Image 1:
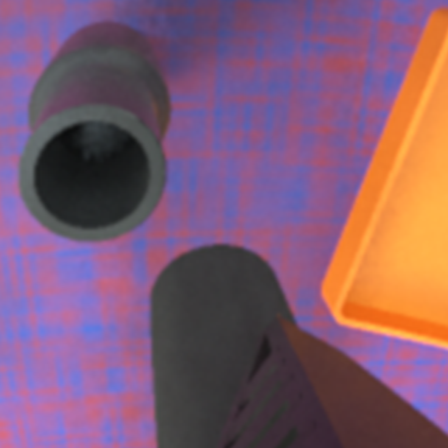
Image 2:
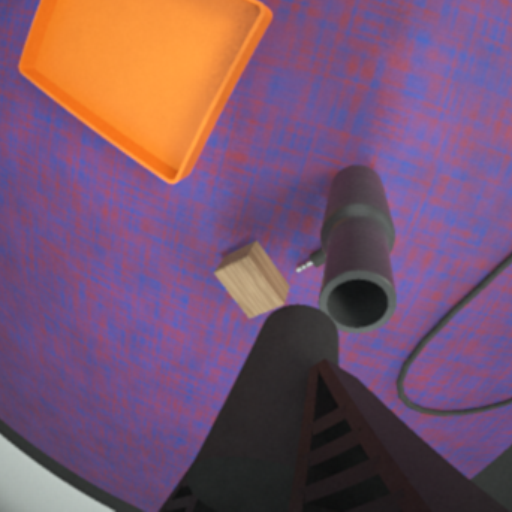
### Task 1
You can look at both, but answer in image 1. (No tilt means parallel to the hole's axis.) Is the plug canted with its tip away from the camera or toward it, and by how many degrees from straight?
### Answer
Tip toward the camera, 7°
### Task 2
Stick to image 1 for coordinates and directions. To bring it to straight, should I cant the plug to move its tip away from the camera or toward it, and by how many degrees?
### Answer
Tip away from the camera, 7°
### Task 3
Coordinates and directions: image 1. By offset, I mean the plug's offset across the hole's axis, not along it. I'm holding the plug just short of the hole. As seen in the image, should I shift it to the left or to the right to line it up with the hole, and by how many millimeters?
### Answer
To the left, 15.9 mm
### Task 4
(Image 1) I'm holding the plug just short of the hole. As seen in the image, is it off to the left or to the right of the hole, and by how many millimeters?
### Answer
To the right, 15.9 mm
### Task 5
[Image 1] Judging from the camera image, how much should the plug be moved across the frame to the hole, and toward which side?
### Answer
15.9 mm toward the left
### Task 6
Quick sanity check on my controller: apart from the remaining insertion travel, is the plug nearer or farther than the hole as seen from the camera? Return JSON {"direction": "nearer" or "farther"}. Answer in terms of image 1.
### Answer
{"direction": "farther"}
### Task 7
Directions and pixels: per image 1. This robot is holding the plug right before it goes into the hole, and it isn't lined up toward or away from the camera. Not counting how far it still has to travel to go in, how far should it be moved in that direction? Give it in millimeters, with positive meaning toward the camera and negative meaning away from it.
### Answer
+9.2 mm
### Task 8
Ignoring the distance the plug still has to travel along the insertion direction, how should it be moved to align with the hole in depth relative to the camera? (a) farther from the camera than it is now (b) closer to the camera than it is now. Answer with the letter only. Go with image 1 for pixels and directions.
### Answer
b
